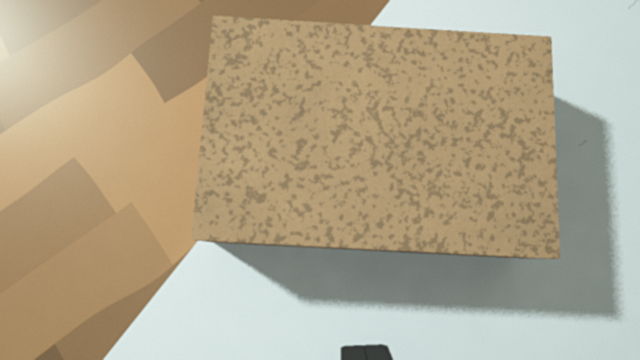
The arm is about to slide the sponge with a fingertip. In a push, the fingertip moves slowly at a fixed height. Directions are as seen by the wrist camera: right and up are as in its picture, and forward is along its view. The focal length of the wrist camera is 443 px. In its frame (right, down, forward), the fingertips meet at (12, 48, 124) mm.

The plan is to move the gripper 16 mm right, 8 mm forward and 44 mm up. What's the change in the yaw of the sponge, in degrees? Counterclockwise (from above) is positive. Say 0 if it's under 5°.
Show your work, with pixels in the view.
The push goes from (363, 350) to (413, 190).
In the view, it goes mostly up.
The center of mass is at (373, 145).
The push's line passes right of the center of mass.
Pushing up, right of the center of mass, turns it counterclockwise.
Answer: 14
